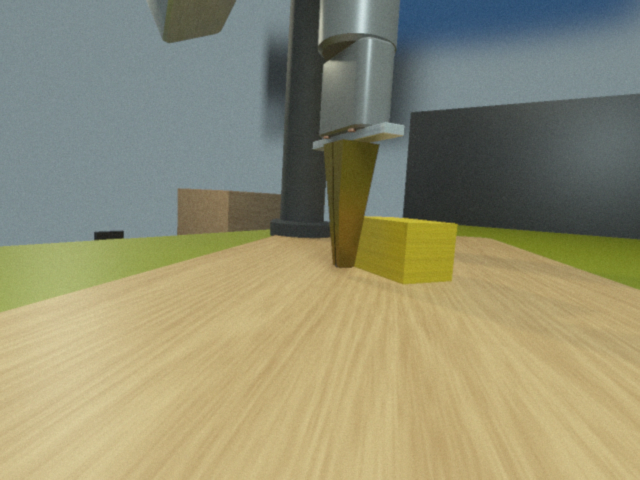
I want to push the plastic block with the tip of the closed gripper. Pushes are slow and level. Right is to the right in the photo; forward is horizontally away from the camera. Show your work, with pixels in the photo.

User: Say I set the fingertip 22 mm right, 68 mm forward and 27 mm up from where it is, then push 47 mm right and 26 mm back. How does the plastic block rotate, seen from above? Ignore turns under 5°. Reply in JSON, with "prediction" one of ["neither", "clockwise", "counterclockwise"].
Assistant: Center of mass: [397, 246]
Path: [365, 224] to [428, 229]
Looking along the push, its line passes 33 mm left of the center of mass.
Pushing on the left turns it clockwise.
Answer: {"prediction": "clockwise"}
